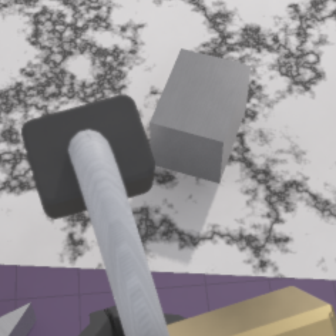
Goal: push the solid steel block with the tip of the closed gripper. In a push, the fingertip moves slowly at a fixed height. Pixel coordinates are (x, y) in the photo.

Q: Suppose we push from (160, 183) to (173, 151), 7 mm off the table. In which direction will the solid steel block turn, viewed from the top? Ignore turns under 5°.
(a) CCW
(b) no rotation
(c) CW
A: c

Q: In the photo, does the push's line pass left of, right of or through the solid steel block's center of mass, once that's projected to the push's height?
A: Left of it

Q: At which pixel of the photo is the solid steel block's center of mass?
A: (200, 115)

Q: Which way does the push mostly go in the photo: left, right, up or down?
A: up
